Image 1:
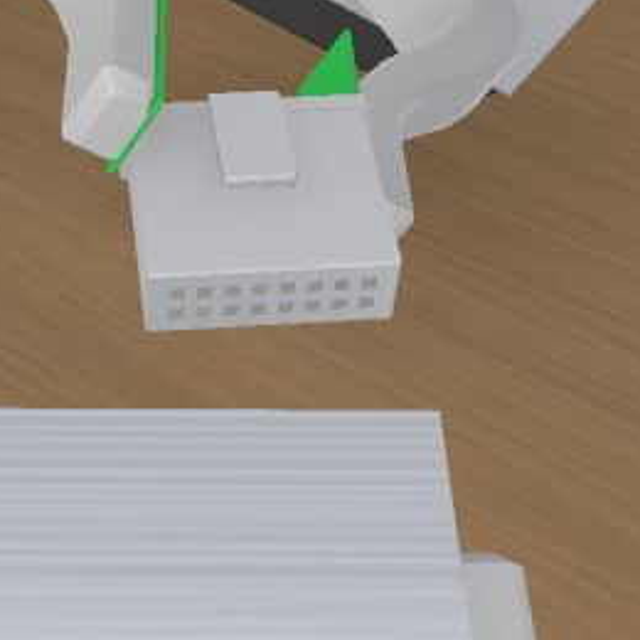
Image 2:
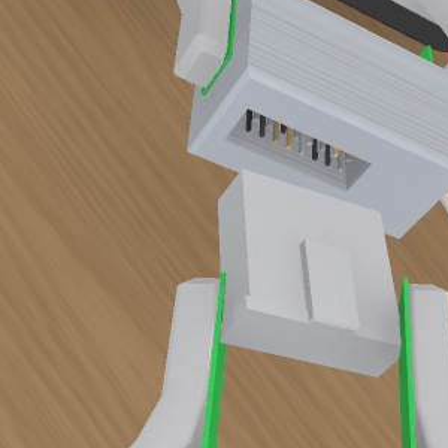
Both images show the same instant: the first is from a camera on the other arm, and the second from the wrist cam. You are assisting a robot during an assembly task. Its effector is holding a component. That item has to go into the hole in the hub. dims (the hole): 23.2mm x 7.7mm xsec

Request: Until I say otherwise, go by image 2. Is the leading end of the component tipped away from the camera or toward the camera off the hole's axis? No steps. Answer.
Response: toward
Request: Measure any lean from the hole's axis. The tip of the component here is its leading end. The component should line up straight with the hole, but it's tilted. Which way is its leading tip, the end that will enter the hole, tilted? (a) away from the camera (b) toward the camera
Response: b
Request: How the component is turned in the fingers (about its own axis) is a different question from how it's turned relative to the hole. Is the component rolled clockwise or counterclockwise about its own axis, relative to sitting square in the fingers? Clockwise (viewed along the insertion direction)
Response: clockwise
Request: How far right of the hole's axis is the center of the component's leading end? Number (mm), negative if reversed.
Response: +0.2
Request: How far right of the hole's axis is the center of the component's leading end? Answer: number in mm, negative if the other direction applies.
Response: +0.2
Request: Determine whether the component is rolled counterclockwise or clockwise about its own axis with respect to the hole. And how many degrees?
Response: counterclockwise, 1°
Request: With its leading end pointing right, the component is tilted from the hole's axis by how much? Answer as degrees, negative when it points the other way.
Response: -5
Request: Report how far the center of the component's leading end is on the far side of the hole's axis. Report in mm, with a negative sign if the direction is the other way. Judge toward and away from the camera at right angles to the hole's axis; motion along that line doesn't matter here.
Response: -5.7
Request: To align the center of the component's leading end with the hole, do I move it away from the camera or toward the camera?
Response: away
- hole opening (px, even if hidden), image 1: (245, 480)
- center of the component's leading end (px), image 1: (272, 298)
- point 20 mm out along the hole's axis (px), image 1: (240, 312)
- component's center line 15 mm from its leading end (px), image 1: (251, 188)
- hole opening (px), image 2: (299, 152)
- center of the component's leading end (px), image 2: (300, 205)
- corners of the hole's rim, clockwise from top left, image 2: (247, 108), (372, 164), (346, 191), (224, 139)
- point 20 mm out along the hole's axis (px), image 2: (298, 246)
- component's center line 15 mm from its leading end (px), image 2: (310, 289)
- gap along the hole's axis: 17.0 mm
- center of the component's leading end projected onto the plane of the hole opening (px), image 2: (300, 126)
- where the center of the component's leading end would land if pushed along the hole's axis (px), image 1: (280, 443)
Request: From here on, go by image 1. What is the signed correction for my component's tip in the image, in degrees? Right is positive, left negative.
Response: -6°
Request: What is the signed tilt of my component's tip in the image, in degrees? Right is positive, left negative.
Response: 6°
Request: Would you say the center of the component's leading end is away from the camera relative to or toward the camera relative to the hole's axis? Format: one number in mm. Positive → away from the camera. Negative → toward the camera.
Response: -4.8
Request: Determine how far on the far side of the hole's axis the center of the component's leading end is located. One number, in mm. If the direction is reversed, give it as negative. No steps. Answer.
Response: -4.8
